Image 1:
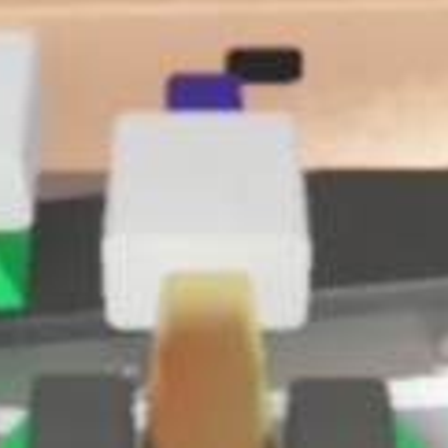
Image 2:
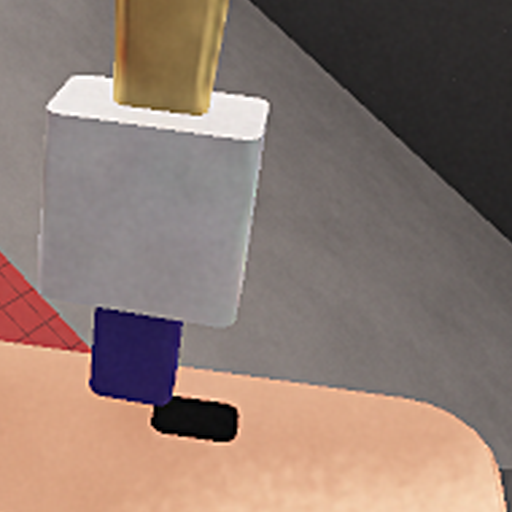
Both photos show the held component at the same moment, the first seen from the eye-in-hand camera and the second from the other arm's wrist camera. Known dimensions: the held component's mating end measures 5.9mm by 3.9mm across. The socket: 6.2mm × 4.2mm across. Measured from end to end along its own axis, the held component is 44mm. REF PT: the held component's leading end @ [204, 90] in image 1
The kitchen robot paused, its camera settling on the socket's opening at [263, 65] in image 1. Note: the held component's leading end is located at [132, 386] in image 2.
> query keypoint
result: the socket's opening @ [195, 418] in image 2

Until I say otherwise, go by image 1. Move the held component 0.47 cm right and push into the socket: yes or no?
No. Swing the held component's tail end 8° farther from the camera, pivoting on its tip. Then make that move, and slide it straight in.
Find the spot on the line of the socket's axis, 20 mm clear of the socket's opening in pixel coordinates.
[270, 266]
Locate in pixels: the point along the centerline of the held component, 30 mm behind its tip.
[207, 385]
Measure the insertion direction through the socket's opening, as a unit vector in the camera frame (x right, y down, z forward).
[0.03, -0.69, 0.72]
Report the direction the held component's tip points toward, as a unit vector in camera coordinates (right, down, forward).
[0.02, -0.59, 0.81]
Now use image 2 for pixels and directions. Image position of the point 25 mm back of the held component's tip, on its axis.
[166, 45]
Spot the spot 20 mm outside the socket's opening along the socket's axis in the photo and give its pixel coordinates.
[219, 177]
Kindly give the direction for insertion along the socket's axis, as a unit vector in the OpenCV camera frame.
[-0.03, 0.85, 0.53]
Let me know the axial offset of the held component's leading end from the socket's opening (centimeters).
0.24 cm
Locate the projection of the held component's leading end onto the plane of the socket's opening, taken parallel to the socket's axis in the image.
[130, 411]
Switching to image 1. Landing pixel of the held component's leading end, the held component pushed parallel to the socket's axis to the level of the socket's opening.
[204, 69]
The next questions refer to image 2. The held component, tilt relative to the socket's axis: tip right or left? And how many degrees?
Left, 2°
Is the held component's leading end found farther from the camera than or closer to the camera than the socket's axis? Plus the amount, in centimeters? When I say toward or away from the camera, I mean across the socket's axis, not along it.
Farther, 0.01 cm
